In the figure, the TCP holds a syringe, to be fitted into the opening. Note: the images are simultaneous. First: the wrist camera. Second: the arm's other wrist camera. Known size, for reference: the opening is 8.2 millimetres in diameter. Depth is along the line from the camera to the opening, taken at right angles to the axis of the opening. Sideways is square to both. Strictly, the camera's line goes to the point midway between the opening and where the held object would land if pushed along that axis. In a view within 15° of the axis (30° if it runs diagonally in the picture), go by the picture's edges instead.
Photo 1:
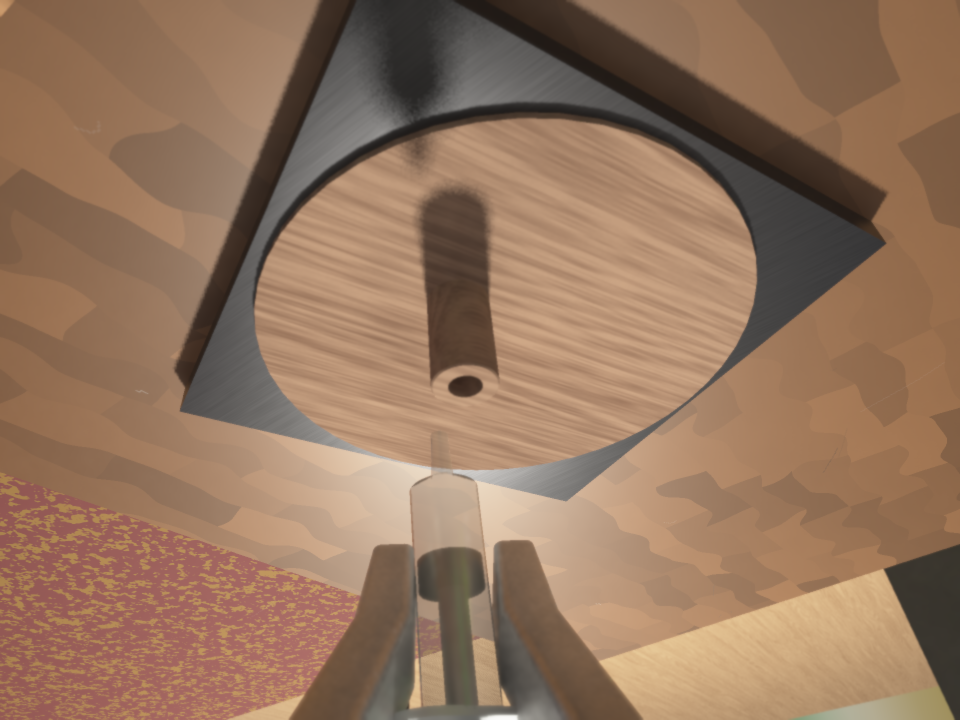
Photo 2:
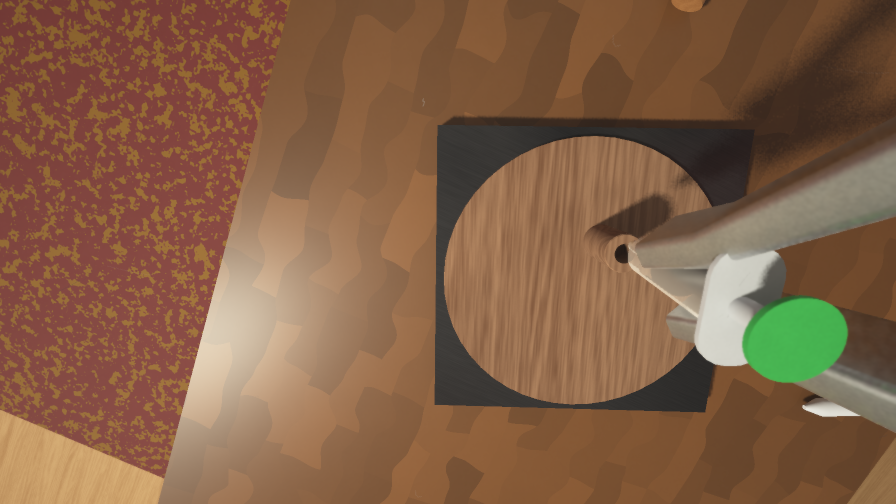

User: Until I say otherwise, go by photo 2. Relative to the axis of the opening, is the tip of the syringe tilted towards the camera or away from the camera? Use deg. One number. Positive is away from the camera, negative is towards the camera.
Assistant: 1

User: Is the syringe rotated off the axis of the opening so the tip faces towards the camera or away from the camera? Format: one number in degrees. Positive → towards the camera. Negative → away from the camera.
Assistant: -1

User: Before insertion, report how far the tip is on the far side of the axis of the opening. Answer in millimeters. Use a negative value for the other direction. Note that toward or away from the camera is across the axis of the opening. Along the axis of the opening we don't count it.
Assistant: -5.3

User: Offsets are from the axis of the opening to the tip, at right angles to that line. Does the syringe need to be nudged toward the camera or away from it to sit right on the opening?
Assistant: Away from it

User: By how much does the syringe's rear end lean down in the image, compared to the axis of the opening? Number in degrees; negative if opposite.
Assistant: 3

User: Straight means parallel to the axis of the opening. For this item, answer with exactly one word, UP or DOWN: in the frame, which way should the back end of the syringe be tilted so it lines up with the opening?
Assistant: UP
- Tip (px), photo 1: (439, 435)
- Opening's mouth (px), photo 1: (465, 386)
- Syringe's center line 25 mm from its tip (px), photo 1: (448, 543)
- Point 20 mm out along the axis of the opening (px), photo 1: (471, 460)
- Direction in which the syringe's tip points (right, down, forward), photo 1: [-0.11, -0.79, 0.60]
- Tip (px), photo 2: (633, 245)
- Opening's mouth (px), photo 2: (624, 253)
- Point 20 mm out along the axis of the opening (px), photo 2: (649, 265)
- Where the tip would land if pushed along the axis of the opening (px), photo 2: (618, 239)
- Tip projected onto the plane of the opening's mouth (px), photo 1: (436, 387)
